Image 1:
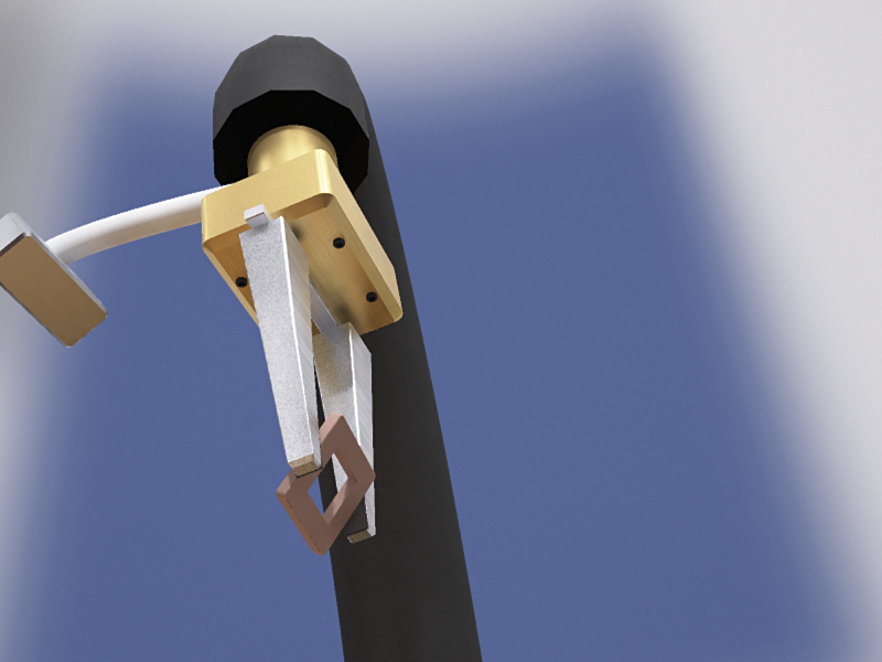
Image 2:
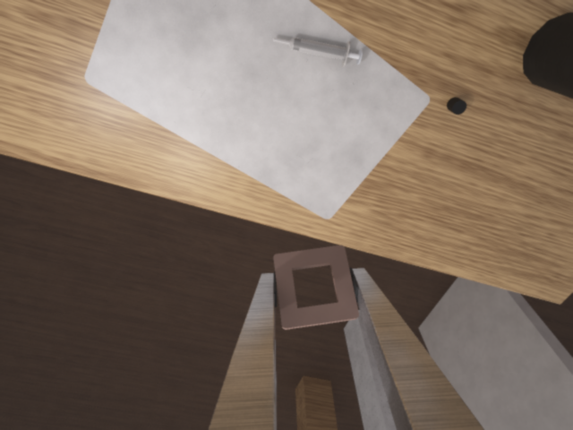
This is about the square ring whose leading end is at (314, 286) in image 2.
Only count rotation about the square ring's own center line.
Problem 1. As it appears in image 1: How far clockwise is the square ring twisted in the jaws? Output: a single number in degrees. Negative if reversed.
5
